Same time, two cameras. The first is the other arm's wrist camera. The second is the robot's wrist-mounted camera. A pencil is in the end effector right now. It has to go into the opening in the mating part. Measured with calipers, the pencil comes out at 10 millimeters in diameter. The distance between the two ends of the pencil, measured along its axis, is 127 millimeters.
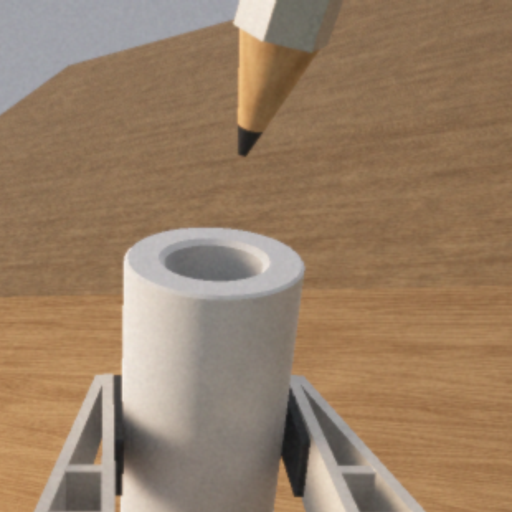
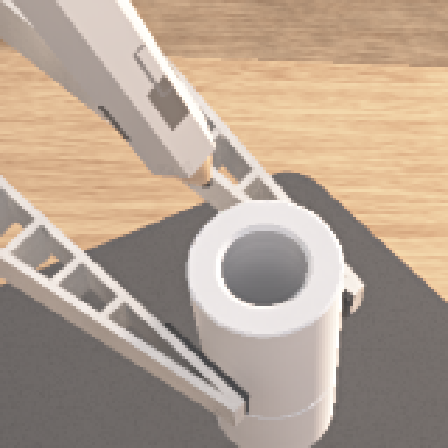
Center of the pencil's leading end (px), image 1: (242, 154)
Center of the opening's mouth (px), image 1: (213, 258)
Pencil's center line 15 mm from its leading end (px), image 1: (287, 13)
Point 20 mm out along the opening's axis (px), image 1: (225, 97)
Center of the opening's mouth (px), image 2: (263, 265)
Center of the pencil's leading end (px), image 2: (207, 185)
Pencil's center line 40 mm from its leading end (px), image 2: (103, 43)
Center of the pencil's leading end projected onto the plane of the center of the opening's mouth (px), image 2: (215, 236)
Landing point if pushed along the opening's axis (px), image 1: (231, 287)
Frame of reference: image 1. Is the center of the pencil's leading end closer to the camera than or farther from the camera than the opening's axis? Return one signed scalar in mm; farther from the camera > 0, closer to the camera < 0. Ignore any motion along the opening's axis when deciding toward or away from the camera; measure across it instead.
-8
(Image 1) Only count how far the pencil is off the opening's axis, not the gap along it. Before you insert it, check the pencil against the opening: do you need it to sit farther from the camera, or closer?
Farther
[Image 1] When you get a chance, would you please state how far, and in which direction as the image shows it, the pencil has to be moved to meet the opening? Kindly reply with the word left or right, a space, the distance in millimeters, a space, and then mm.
left 2 mm
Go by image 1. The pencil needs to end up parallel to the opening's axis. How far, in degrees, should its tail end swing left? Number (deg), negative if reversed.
13
